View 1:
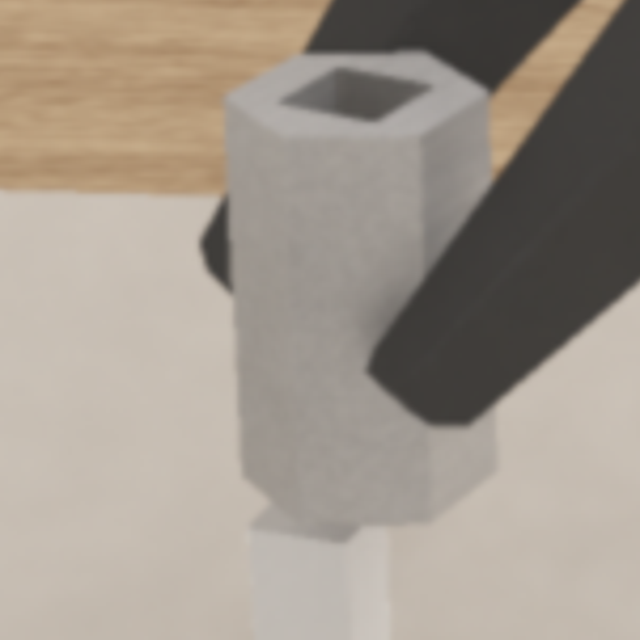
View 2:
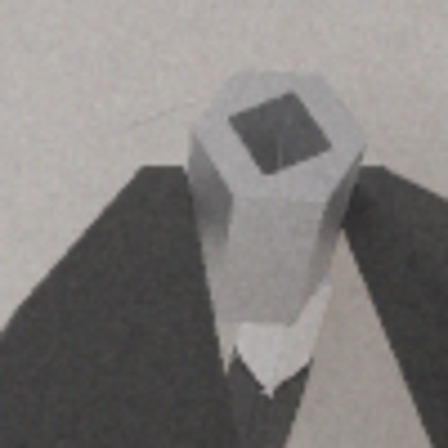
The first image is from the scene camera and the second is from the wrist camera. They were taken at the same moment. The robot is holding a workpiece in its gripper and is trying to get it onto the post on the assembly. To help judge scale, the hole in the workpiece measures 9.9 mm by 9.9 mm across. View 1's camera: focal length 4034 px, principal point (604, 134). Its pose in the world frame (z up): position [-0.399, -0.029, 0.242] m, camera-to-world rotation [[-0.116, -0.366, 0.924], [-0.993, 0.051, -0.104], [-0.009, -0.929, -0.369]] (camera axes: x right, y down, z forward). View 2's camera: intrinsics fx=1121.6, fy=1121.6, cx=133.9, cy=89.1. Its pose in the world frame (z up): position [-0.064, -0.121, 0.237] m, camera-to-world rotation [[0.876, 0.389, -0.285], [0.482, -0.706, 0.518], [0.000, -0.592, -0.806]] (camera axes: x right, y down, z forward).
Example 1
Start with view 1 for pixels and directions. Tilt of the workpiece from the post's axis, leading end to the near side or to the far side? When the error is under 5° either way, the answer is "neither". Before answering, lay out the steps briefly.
If it were straight, the workpiece would be seen about 64° from end-on
It's seen about 64° from end-on
Its tail end leans 64 - 64 = 0°
Answer: neither

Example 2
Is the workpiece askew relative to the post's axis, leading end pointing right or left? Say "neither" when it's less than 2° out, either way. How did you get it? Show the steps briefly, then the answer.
Leading end at (369, 476)
30 mm back along its center line: (358, 157)
If it were straight, that would be at (358, 157)
The difference has a component of 0.0 px right
At about 11.97 px/mm, that's 0.0 / 11.97 = 0.0 mm
Its tail end leans asin(0.0 / 30) = 0° that way
Answer: neither

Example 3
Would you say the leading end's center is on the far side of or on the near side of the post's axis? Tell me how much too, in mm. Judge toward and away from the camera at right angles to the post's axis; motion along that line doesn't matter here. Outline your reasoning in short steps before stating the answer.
View 1: leading end at (369, 476), post at (317, 512)
View 2: leading end at (254, 265), post at (292, 273)
Let g be the gap along the axis, d the offset away from view 1's camera, and s the offset to the right in view 1
s ≈ 4.7 mm
In view 1 it looks 2.9 mm out along the axis: 0.89 g + 0.45 d = 2.9
In view 2 it looks -5.7 mm across the axis (right is positive): 0.97 d - 0.24 s = -5.7
Solving: g = 5.6 mm, d = -4.7 mm
Answer: 4.7 mm to the near side

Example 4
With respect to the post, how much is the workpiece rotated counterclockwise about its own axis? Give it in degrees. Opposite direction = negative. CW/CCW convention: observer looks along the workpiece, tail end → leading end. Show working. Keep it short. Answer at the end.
Across its leading end, its midline runs from (276, 454) to (464, 500)
Matched to the post, that would run from (268, 461) to (472, 492)
So it's rolled about 9° clockwise
Answer: -9
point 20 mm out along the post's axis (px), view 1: (309, 306)
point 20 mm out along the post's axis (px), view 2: (308, 208)
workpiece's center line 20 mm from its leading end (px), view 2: (267, 197)
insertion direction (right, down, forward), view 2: [0.00, 0.59, 0.81]
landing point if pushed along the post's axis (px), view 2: (251, 282)
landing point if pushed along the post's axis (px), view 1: (371, 535)
